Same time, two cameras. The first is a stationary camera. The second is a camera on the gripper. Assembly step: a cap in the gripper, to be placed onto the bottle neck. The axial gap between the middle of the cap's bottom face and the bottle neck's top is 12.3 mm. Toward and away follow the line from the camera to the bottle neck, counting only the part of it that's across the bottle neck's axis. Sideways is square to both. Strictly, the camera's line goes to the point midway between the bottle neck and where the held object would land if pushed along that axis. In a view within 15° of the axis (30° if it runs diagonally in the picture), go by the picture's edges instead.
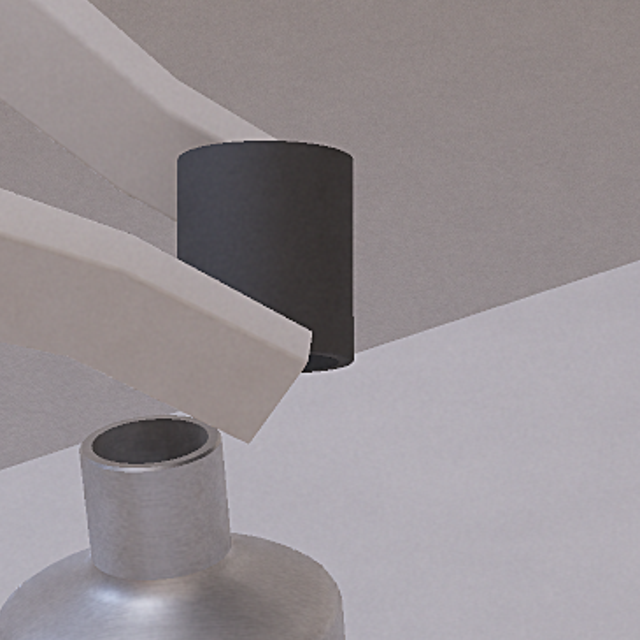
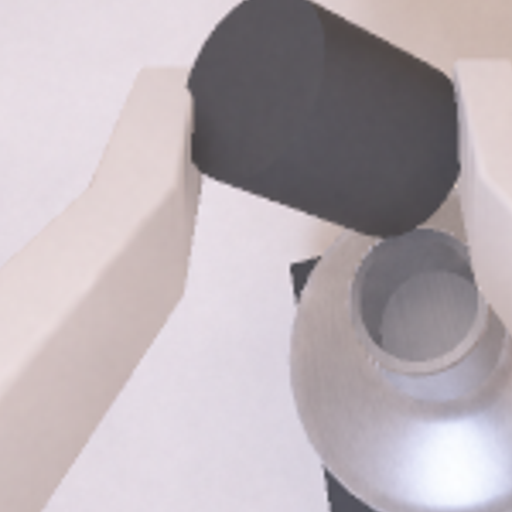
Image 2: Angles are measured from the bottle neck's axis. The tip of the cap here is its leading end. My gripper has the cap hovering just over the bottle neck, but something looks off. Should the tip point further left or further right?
Further left.
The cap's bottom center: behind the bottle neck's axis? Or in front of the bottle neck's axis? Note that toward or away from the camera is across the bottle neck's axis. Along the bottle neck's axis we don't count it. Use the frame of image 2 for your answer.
Behind
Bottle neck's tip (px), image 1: (150, 440)
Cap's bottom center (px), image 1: (265, 362)
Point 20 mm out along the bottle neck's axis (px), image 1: (137, 319)
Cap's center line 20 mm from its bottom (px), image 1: (265, 232)
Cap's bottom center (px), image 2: (396, 148)
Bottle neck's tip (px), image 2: (418, 298)
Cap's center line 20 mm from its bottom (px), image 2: (307, 107)
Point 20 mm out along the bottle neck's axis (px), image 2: (394, 258)
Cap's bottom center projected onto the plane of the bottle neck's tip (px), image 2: (410, 176)
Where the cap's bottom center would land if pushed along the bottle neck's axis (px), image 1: (271, 437)
